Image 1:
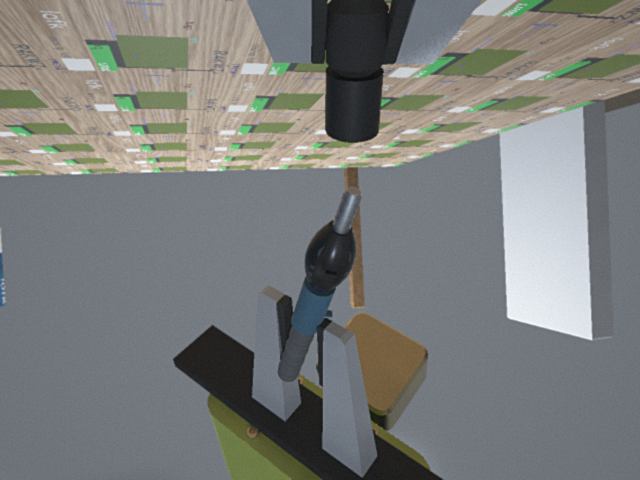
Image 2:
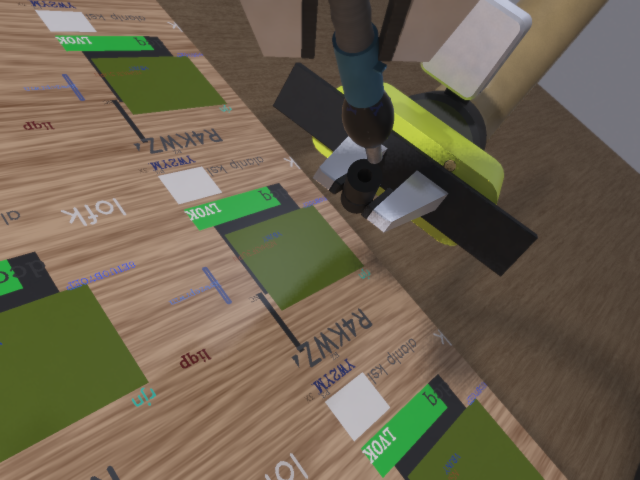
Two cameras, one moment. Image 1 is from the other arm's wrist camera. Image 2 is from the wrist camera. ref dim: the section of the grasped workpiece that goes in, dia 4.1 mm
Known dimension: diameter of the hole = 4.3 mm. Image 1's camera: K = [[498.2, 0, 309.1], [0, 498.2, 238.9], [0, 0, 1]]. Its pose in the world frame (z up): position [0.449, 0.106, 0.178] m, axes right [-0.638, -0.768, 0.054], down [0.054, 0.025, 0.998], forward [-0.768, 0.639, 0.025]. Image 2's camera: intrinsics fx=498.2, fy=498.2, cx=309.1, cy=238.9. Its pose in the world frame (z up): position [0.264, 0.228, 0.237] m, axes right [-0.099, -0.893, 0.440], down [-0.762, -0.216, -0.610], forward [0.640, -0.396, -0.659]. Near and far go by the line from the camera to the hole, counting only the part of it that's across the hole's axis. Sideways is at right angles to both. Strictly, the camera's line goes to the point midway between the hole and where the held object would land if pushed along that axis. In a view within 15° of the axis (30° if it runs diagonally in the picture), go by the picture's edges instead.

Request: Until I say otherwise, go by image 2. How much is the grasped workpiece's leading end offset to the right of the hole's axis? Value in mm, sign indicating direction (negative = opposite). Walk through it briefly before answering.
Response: Tip at (375, 158), hole at (364, 175)
Gap along the axis ≈ 14.1 mm
Pushed straight in, it lands at (367, 177)
Its miss has a component of 3.4 px to the right
Scale that way ≈ 3.45 px/mm
Offset = 3.4 / 3.45 = 1.0 mm
Answer: 1.0
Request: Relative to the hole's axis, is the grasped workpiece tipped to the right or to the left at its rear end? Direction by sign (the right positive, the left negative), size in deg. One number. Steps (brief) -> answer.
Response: Tip at (375, 158)
50 mm back along its center line: (352, 19)
If it were straight, that would be at (421, 42)
The difference has a component of 73.5 px to the left
At about 5.97 px/mm, that's 73.5 / 5.97 = 12.3 mm
Its rear end leans asin(12.3 / 50) = 14° that way, so its tip points to the right
Answer: -14
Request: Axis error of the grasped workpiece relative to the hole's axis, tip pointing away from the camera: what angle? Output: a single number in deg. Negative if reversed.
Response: -1
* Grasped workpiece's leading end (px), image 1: (354, 191)
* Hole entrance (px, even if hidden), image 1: (351, 129)
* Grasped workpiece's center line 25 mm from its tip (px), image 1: (324, 271)
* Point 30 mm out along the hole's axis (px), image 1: (346, 248)
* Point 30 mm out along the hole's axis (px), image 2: (382, 130)
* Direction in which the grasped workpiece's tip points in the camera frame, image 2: [0.20, 0.32, 0.93]
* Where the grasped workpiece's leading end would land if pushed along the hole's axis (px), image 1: (357, 130)
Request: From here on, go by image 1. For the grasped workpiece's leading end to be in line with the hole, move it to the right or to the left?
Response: Left
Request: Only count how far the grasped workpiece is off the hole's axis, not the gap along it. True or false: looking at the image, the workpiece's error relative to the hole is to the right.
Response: True
